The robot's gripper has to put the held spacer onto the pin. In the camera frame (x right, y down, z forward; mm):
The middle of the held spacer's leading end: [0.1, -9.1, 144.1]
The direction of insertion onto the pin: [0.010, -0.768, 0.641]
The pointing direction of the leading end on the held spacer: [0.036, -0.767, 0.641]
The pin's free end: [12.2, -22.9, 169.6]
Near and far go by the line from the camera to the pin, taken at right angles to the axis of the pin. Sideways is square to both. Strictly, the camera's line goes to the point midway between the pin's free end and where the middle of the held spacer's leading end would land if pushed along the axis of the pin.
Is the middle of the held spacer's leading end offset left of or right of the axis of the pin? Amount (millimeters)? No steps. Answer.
left, 11.3 mm
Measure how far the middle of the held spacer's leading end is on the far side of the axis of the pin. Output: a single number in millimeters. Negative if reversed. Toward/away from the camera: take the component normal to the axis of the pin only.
-11.3
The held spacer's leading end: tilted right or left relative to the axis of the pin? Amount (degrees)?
right, 1 deg
